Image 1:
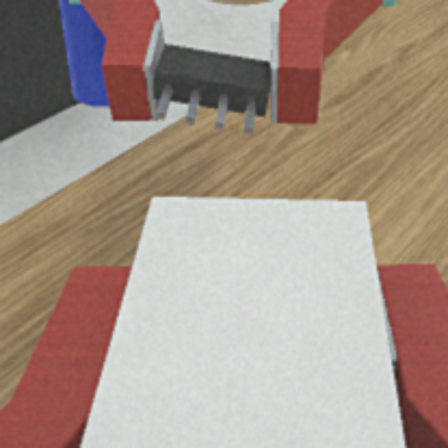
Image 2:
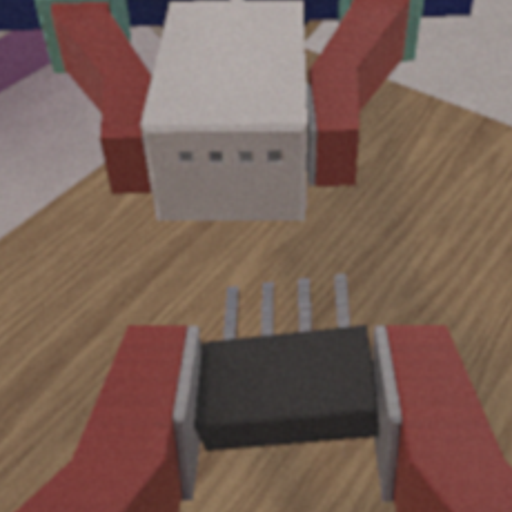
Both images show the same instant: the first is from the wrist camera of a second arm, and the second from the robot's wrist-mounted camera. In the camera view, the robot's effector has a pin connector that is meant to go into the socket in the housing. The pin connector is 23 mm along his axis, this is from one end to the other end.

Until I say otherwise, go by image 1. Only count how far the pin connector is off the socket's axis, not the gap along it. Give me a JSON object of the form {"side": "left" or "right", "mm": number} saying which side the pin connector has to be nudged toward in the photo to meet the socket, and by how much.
{"side": "right", "mm": 9.5}
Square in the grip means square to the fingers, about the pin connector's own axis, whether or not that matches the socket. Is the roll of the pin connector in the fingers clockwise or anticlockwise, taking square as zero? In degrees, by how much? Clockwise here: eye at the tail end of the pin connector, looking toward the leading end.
10 degrees anticlockwise
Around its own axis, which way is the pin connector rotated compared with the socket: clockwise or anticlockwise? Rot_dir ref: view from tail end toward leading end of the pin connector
Anticlockwise
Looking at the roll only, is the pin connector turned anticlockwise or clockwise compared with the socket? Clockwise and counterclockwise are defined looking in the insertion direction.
Anticlockwise
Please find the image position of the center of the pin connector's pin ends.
(204, 123)
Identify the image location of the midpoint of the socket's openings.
(252, 233)
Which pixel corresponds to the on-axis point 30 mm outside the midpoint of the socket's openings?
(260, 122)
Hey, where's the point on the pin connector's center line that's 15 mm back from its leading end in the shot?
(213, 83)
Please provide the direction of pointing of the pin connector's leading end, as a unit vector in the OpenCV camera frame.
[-0.05, 0.47, -0.88]
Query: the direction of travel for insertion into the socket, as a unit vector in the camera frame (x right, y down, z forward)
[-0.05, 0.46, -0.88]
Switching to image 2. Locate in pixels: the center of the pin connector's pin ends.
(286, 284)
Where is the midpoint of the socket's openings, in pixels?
(230, 157)
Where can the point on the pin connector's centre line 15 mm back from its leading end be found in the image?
(286, 376)
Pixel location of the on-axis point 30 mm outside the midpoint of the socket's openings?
(218, 295)
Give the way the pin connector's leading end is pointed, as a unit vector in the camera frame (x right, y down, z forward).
[0.01, -0.65, 0.76]
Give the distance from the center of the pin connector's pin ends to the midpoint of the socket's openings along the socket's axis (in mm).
28.4
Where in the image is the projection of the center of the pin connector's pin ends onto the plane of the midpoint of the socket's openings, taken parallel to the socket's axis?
(286, 154)
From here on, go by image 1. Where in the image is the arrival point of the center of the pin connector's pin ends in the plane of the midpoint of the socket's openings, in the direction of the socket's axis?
(182, 228)
